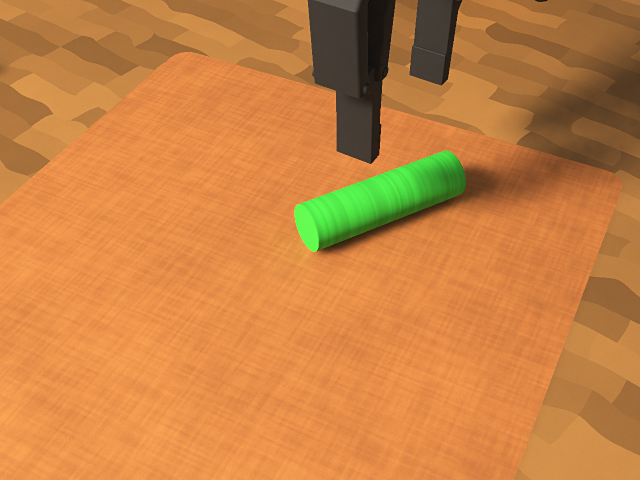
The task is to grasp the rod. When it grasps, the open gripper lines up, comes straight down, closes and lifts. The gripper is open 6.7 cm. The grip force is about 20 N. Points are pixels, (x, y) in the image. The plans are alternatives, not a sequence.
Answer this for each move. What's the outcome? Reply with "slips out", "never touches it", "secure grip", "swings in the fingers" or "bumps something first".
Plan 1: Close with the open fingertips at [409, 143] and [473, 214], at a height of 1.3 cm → secure grip
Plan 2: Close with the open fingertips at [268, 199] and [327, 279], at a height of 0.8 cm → secure grip
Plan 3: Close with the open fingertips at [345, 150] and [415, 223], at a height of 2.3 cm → slips out
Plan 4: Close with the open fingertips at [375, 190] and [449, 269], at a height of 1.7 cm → bumps something first
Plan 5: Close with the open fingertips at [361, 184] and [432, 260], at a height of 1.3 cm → secure grip
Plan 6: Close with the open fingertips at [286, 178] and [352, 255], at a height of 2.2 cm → slips out
